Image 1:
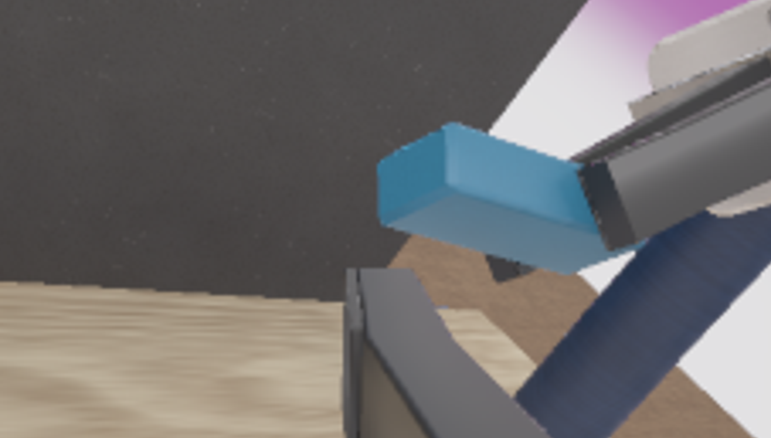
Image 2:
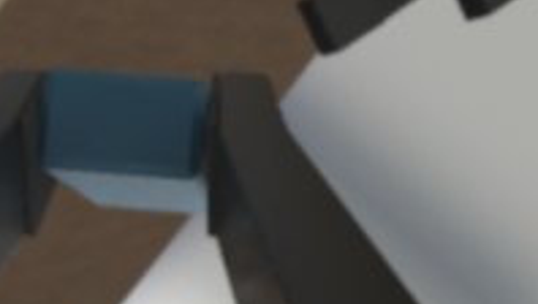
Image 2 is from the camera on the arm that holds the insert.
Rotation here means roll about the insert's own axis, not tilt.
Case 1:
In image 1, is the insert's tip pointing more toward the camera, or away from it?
Toward
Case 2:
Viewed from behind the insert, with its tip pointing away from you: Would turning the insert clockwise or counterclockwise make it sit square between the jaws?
Counterclockwise
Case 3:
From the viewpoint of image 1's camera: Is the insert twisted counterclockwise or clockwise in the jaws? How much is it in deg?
Counterclockwise, 4°
